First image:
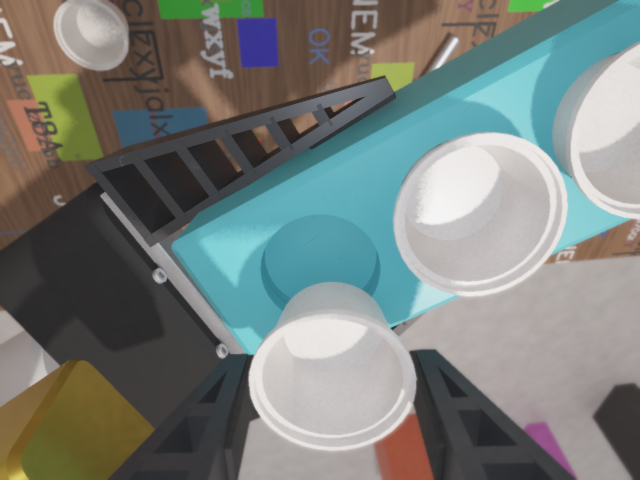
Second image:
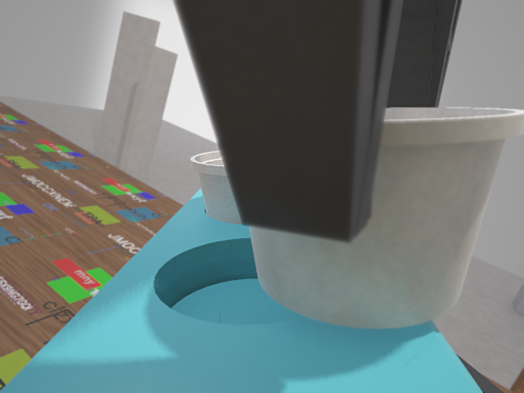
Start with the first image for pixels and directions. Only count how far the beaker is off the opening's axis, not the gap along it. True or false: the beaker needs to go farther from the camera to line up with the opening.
False
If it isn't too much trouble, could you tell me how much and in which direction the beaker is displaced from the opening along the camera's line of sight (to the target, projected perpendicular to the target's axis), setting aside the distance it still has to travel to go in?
15.6 mm away from the camera
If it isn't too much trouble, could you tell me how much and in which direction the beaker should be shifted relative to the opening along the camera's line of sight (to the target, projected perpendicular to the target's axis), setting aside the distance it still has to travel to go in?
15.6 mm toward the camera
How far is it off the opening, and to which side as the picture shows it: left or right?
2.8 mm to the right
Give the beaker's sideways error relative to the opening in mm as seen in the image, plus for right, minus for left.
+2.8 mm
